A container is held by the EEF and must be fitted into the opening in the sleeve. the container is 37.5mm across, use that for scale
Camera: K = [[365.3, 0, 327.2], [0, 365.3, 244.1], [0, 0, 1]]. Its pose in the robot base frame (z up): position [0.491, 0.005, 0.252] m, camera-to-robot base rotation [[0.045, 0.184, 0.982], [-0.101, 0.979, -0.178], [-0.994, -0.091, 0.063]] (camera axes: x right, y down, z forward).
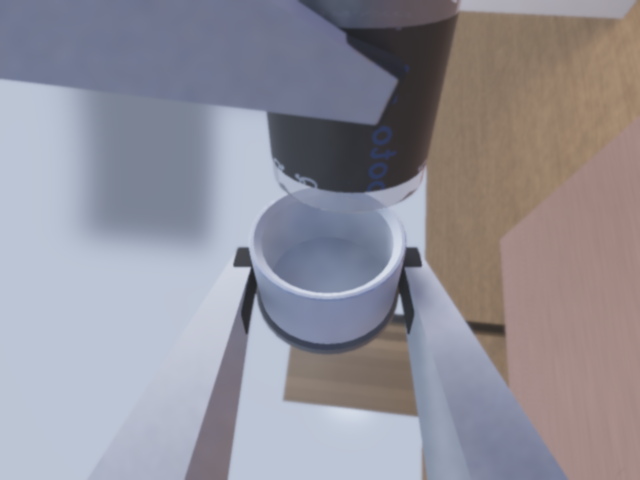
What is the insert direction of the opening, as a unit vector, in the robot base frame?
[0.86, 0.51, -0.01]
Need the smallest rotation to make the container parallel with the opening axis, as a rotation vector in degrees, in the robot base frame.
[0, 0, -5]
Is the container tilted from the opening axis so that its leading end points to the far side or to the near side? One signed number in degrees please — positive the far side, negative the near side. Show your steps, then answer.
Leading end at (347, 172)
30 mm back along its center line: (354, 42)
If it were straight, that would be at (353, 47)
The difference has a component of 5.7 px to the far side
At about 1.99 px/mm, that's 5.7 / 1.99 = 2.9 mm
Its back end leans asin(2.9 / 30) = 6° that way, so its leading end points to the near side
Answer: -6
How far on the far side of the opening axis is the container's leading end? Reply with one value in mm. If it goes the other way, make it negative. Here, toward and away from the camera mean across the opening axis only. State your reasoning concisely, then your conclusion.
Leading end at (347, 172), opening at (327, 233)
Gap along the axis ≈ 19.1 mm
Pushed straight in, it lands at (345, 224)
Its miss has a component of 9.2 px to the far side
Scale that way ≈ 2.48 px/mm
Offset = 9.2 / 2.48 = 3.7 mm
Answer: +3.7
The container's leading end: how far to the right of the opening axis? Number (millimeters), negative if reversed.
+5.0
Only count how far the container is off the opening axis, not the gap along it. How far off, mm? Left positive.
-5.0 mm
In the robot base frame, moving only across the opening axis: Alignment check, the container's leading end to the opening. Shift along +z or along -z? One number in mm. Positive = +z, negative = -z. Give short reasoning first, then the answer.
Move right ≈ -5.0 mm, along [0.03, -0.07, -1.00]
Move to the far side ≈ -3.7 mm, along [0.51, -0.86, 0.08]
z: -5.0 × -1.0 + -3.7 × 0.08 = 4.7 mm
Answer: +4.7
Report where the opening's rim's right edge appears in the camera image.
(394, 235)
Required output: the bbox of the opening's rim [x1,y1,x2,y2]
[260, 190, 394, 288]
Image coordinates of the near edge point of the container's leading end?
(348, 213)
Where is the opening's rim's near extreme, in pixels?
(325, 289)
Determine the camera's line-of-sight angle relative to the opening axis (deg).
43°
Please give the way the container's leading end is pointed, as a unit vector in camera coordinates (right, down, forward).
[-0.01, 0.73, 0.69]
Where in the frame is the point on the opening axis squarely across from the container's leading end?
(327, 181)
